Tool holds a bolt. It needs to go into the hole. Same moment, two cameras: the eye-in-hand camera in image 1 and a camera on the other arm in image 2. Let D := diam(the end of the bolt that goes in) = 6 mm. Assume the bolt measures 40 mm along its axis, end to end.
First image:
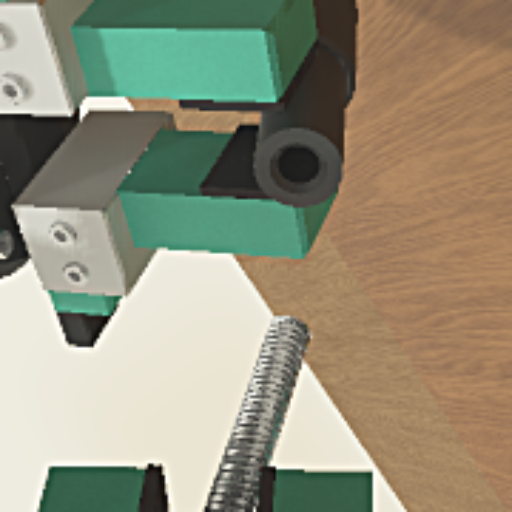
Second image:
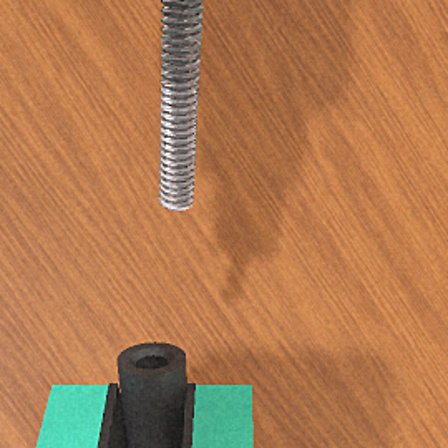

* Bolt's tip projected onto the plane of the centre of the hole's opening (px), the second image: (183, 359)
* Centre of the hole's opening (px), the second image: (151, 358)

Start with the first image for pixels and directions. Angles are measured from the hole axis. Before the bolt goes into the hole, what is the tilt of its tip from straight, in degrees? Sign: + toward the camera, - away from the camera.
+8°

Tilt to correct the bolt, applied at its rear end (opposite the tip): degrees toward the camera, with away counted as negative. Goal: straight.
8°
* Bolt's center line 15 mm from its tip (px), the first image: (262, 413)
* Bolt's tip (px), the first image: (290, 329)
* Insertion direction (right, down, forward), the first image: [0.02, -0.72, 0.69]
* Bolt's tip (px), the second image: (176, 202)
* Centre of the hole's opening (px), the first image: (298, 168)
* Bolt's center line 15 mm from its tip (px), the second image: (178, 112)
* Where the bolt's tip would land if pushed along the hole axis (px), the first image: (301, 205)
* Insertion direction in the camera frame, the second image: [0.00, 0.85, 0.53]

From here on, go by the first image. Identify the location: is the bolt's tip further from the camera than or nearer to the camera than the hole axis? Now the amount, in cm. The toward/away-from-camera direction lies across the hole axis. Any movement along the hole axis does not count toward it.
0.61 cm further

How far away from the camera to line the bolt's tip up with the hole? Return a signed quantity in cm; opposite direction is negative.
-0.61
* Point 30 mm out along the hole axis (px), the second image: (139, 201)
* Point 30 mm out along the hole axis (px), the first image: (287, 293)

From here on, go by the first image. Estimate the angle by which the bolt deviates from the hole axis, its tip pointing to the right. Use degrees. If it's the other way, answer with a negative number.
10

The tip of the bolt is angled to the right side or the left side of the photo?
It is angled to the right side.

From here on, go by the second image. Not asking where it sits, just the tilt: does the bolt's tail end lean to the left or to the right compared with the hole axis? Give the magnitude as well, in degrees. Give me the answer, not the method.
4 deg right

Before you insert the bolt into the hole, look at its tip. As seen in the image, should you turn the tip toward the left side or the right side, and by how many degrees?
The right side, 4 degrees
